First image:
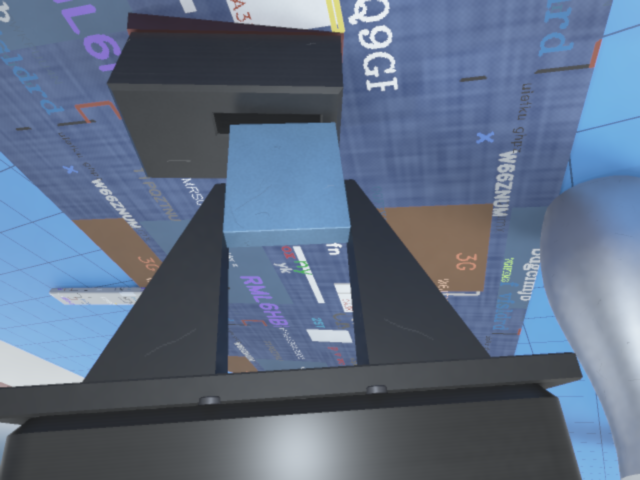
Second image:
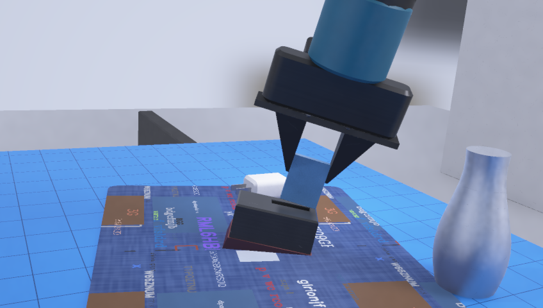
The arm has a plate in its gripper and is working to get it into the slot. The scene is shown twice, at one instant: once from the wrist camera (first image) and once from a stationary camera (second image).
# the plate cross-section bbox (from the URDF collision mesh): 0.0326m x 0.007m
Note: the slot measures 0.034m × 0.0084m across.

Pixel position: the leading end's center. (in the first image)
(283, 132)

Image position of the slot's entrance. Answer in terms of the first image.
(267, 125)

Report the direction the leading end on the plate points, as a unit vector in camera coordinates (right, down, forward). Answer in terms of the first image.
[-0.08, -0.81, 0.59]

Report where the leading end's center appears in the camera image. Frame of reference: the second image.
(297, 202)

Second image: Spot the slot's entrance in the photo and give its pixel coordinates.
(291, 205)

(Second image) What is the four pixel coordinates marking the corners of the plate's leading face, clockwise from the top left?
(280, 196), (315, 206), (315, 209), (280, 198)

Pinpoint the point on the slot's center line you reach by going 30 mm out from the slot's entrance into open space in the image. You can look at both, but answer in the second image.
(298, 173)

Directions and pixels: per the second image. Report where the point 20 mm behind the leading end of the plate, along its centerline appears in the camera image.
(304, 181)

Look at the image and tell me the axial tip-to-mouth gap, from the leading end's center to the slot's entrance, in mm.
3.7

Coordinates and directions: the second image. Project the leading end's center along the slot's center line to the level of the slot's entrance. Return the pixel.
(296, 206)

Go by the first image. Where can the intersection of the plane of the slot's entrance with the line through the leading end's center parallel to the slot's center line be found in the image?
(284, 124)

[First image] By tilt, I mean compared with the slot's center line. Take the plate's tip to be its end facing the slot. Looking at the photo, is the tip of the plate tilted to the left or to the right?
To the left.

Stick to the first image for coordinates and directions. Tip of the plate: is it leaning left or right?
Left.

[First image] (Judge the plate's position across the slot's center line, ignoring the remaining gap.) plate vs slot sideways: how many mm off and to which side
5.1 mm, right

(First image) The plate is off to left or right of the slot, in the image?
Right

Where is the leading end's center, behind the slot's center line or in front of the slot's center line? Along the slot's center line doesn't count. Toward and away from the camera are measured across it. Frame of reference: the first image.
in front

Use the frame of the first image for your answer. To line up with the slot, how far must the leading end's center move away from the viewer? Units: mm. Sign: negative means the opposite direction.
1.3
